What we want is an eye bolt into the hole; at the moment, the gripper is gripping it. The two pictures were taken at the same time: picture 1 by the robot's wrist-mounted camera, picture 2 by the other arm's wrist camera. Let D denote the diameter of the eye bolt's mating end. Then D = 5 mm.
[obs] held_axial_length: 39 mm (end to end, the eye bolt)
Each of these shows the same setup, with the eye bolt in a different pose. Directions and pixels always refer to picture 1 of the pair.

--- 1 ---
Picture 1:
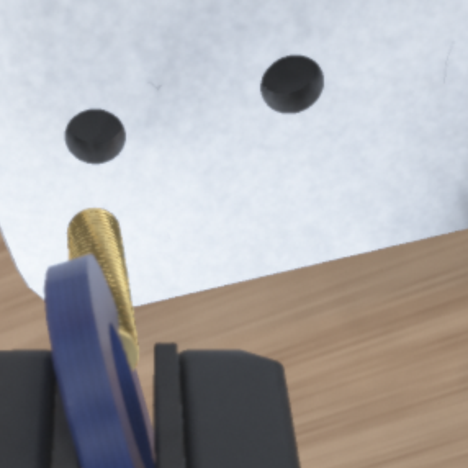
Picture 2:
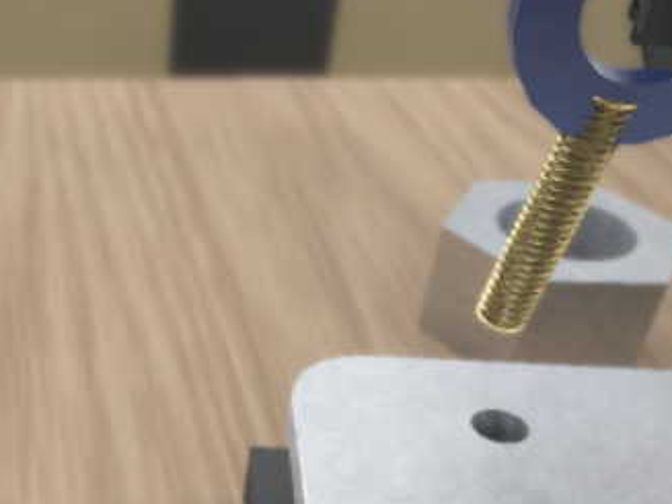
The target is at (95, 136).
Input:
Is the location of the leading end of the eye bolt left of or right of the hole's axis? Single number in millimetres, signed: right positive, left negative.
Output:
-0.1
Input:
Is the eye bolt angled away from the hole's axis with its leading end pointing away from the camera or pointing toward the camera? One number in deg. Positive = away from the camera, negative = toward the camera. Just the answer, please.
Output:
8
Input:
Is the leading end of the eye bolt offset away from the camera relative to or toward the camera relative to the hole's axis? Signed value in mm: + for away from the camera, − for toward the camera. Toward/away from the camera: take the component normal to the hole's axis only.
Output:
3.1
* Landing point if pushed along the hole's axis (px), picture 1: (94, 165)

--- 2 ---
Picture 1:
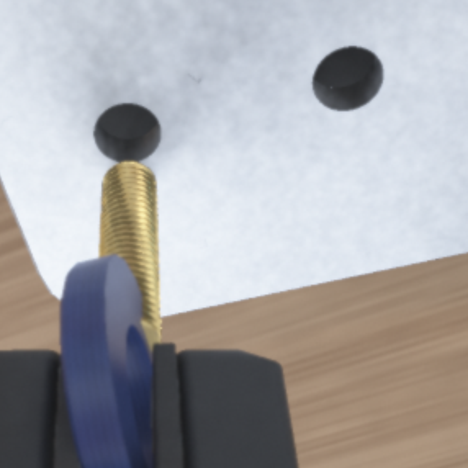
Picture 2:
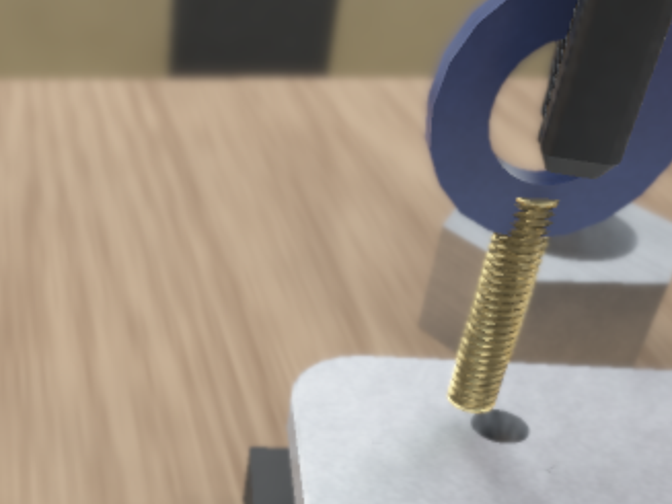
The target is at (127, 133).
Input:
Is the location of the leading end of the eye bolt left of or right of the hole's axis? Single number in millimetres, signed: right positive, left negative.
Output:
0.2
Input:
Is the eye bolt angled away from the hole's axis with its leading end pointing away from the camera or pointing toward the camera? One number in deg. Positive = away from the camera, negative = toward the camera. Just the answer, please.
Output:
0
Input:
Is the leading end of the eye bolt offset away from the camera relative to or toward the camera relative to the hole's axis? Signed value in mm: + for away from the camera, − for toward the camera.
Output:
3.6
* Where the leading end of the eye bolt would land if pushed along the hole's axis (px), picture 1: (129, 169)

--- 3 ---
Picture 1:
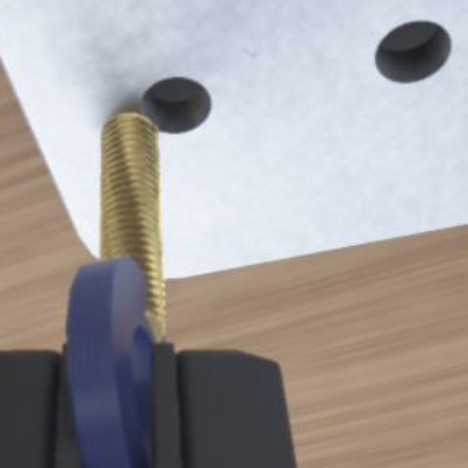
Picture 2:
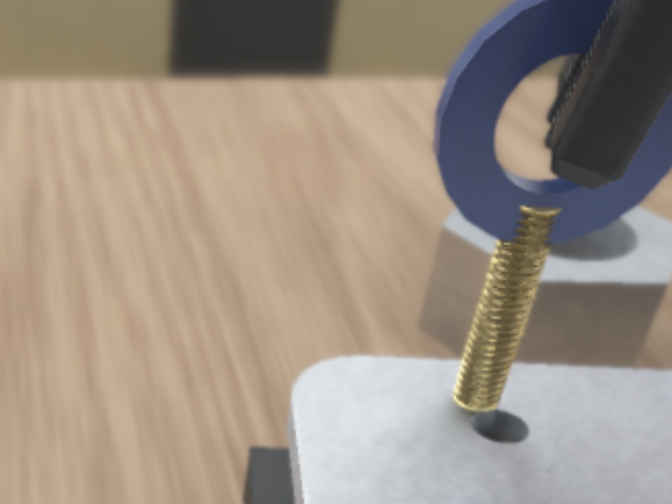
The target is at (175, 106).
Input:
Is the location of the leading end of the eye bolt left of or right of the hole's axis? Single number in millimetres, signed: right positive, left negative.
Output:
-3.9
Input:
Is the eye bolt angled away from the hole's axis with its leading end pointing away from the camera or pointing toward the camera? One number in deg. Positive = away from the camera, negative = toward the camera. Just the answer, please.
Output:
0
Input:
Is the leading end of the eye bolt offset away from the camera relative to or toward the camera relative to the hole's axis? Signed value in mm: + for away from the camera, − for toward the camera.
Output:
2.6
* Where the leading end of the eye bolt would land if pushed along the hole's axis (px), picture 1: (129, 133)

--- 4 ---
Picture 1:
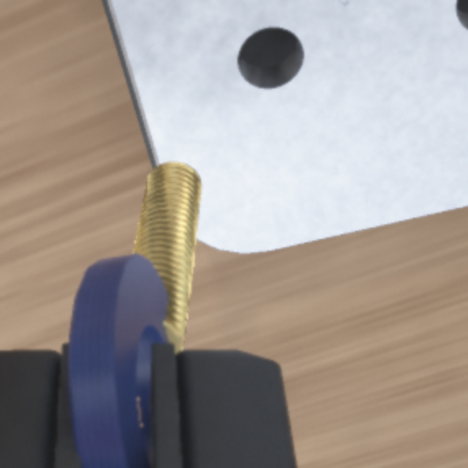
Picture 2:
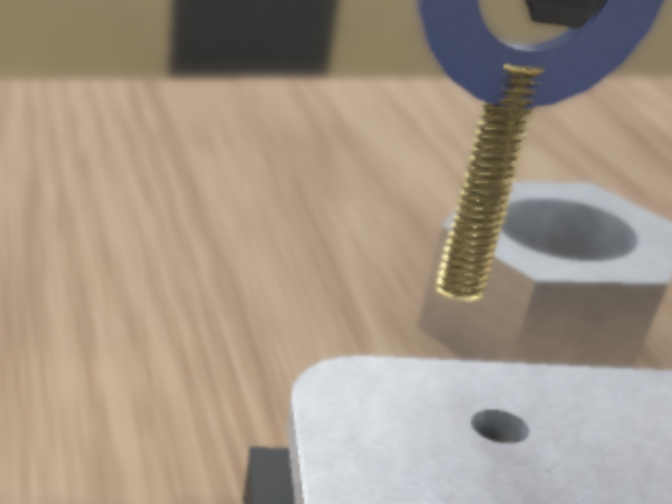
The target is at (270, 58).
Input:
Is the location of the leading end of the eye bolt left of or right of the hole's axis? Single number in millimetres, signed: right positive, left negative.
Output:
-9.8
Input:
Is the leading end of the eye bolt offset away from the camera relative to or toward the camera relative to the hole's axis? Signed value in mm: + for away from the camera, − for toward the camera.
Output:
5.4
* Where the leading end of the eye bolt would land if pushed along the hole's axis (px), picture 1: (170, 130)

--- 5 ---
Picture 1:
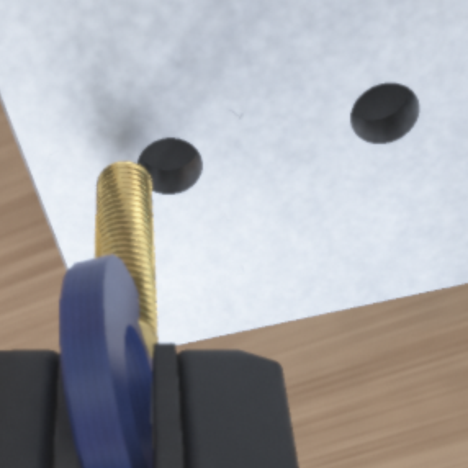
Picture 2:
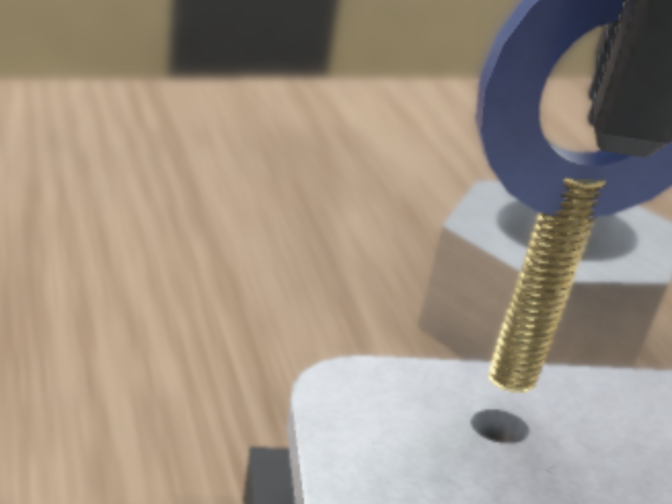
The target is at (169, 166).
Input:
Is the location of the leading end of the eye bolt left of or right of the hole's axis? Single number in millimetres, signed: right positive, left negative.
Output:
-4.1
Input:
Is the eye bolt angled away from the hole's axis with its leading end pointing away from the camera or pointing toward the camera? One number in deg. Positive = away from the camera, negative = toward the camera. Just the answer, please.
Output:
0
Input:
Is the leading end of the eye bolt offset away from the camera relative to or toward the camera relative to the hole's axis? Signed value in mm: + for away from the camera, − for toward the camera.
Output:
-0.3
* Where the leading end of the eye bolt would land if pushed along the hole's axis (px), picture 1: (123, 165)
